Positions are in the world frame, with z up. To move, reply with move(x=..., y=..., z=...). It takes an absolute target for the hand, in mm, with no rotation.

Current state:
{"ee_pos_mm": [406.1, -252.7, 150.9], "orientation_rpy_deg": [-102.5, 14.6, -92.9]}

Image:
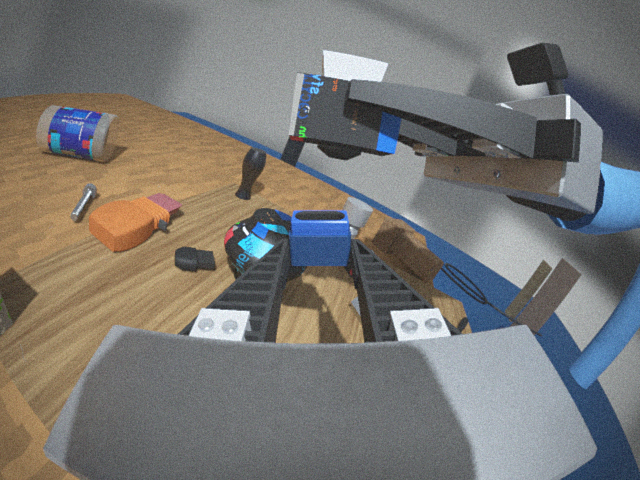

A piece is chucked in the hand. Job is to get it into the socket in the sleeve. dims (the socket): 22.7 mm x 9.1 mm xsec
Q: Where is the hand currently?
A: [406.1, -252.7, 150.9]

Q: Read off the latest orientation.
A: [-102.5, 14.6, -92.9]
